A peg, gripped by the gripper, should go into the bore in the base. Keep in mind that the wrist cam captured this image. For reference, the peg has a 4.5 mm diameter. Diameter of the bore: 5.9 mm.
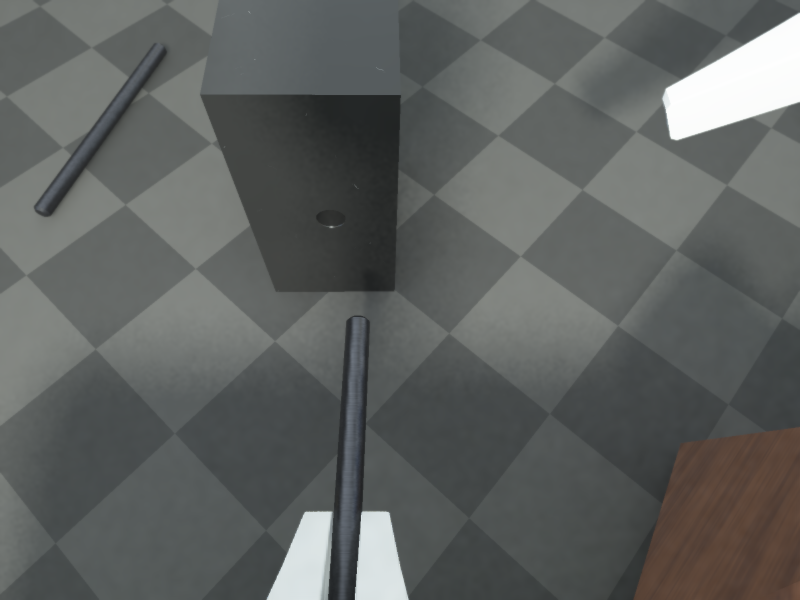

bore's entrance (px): (330, 218)
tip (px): (358, 319)
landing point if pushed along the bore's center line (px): (359, 219)

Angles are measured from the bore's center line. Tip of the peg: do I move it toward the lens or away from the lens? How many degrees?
Toward the lens, 2°
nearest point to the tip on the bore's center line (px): (326, 318)
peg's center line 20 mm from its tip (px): (352, 423)
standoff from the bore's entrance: 22.9 mm
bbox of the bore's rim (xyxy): [316, 210, 345, 226]
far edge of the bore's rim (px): (331, 227)

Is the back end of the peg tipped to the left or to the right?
left
